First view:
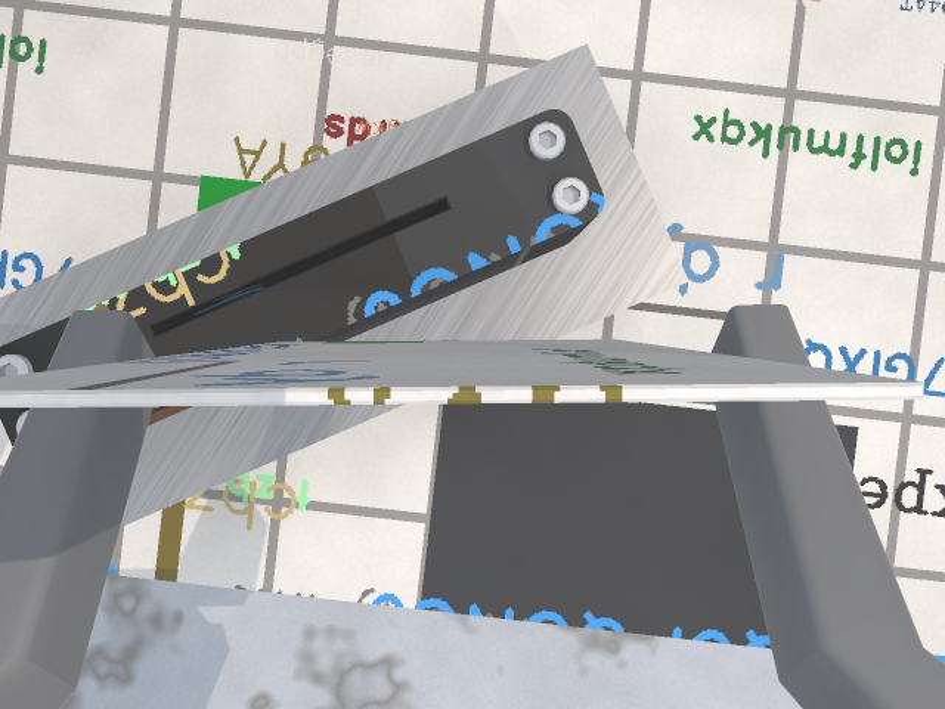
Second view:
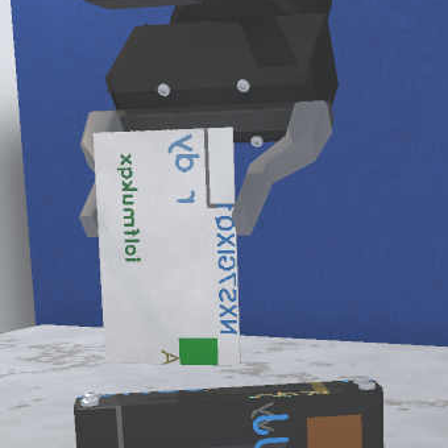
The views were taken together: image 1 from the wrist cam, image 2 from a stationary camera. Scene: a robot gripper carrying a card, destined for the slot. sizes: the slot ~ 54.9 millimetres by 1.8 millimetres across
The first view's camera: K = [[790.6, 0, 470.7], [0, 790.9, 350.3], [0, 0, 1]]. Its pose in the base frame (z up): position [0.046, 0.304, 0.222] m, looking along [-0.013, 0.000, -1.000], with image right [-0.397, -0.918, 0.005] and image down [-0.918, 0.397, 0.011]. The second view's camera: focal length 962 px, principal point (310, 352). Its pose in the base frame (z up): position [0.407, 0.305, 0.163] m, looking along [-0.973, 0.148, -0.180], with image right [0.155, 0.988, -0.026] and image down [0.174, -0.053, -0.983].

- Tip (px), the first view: (446, 343)
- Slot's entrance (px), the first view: (299, 266)
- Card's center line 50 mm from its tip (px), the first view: (434, 359)
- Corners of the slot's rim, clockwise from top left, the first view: (152, 324), (442, 199), (447, 208), (156, 334)
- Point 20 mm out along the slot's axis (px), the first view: (270, 253)
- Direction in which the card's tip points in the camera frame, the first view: [-0.01, -0.04, 1.00]
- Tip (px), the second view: (171, 364)
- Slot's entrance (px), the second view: (224, 394)
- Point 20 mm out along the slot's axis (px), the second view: (222, 339)
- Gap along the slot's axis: 8 mm
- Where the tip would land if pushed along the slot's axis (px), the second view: (172, 385)
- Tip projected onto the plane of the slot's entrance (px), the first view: (447, 343)
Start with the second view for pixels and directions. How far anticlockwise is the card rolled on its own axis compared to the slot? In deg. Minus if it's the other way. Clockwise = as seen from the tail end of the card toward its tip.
-23
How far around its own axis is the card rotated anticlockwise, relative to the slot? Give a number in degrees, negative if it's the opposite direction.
-23
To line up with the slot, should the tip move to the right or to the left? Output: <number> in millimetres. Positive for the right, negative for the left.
19
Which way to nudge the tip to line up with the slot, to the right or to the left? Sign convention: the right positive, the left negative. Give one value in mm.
19
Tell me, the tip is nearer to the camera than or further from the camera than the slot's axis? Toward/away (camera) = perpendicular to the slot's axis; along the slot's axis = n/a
Further
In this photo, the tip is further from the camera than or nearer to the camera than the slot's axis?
Further
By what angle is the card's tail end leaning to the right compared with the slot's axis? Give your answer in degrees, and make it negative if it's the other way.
1
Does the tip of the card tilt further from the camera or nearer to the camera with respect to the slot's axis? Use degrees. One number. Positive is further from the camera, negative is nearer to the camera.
-2
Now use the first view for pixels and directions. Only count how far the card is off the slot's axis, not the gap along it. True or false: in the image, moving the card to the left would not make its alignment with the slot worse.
True
